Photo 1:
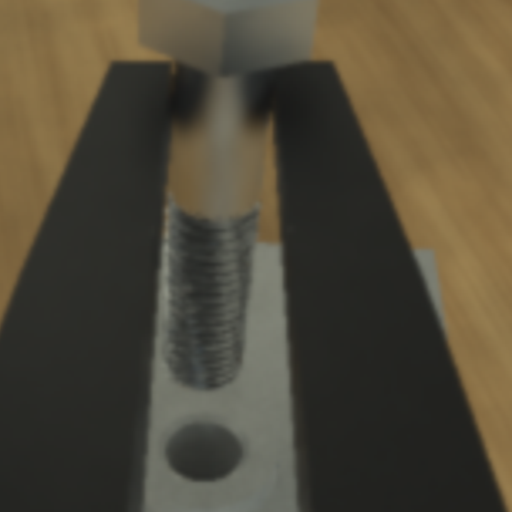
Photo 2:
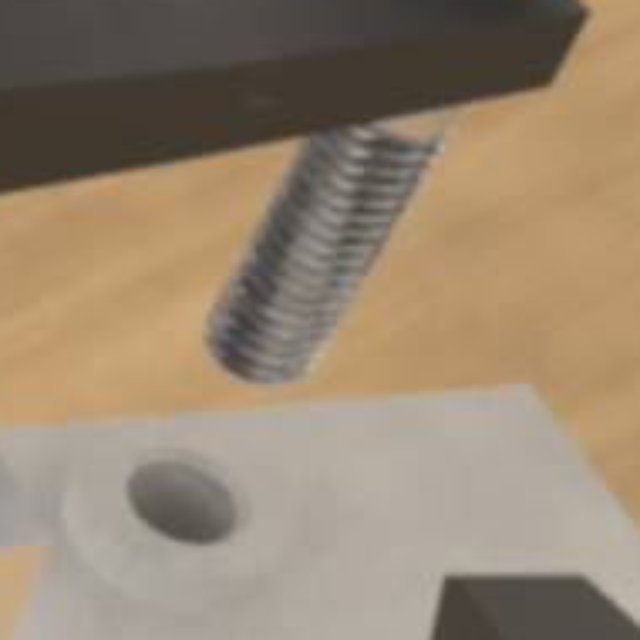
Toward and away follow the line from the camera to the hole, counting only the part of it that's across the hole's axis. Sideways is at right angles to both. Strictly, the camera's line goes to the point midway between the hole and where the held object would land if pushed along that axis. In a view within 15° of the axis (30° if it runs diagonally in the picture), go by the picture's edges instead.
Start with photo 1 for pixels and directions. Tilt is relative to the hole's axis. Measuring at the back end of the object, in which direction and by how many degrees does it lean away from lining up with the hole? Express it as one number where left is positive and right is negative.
-3°

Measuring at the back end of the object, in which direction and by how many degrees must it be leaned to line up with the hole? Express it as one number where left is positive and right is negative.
+3°
